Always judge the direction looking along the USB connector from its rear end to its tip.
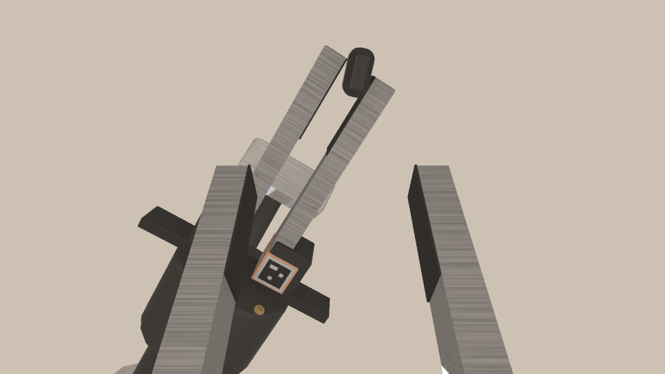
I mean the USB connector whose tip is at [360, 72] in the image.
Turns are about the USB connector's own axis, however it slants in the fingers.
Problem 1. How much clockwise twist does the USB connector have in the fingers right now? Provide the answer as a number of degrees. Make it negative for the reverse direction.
19
